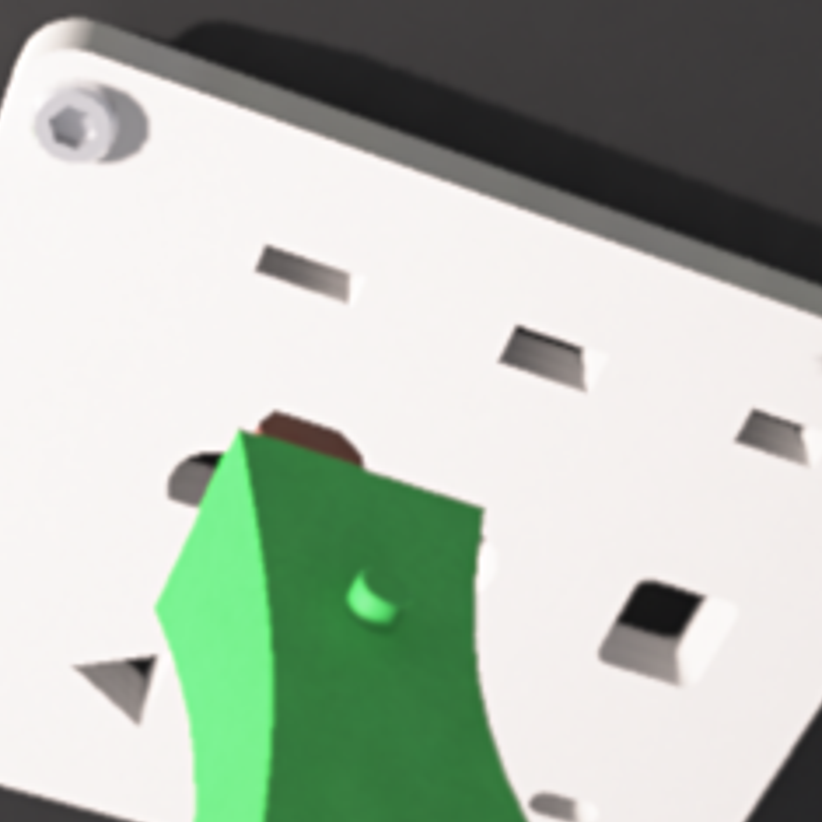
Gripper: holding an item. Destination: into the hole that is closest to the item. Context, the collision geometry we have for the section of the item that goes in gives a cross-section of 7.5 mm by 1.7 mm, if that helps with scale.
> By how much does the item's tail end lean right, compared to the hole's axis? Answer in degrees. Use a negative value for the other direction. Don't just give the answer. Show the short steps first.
Tip at x=304, y=425
30 mm back along its center line: x=336, y=726
If it were straight, that would be at x=306, y=728
The difference has a component of 29.9 px right
At about 18.9 px/mm, that's 29.9 / 18.9 = 1.6 mm
Its tail end leans asin(1.6 / 30) = 3° that way, so its tip points left
Final answer: 3

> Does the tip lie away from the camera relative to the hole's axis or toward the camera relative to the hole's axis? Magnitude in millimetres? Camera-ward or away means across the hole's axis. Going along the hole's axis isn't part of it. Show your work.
Tip at x=304, y=425, hole at x=308, y=274
Gap along the axis ≈ 29.2 mm
Pushed straight in, it lands at x=302, y=235
Its miss has a component of 39.9 px toward the camera
Scale that way ≈ 10.9 px/mm
Offset = 39.9 / 10.9 = 3.7 mm
Final answer: toward, 3.7 mm

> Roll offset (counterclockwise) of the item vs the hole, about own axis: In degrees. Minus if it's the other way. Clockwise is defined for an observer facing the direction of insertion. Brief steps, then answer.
Across its tip, its midline runs from x=271, y=415 to x=336, y=436
Matched to the hole, that would run from x=271, y=416 to x=336, y=435
So it's rolled about 2° clockwise
Final answer: -2

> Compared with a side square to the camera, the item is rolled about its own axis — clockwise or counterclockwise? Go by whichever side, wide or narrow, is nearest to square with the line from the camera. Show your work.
Across its tip, its midline runs from x=271, y=415 to x=336, y=436
Square to the camera, that would run from x=269, y=429 to x=338, y=422
So it's rolled about 28° clockwise
Final answer: clockwise

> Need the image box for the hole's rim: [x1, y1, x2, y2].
[254, 243, 363, 305]

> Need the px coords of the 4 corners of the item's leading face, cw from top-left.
x=275, y=408, x=339, y=429, x=333, y=442, x=268, y=421

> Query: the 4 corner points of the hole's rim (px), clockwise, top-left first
x=266, y=243, x=363, y=277, x=350, y=305, x=254, y=272

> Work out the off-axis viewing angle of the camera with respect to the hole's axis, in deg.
27 degrees

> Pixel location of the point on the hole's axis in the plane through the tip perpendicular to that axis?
x=311, y=471
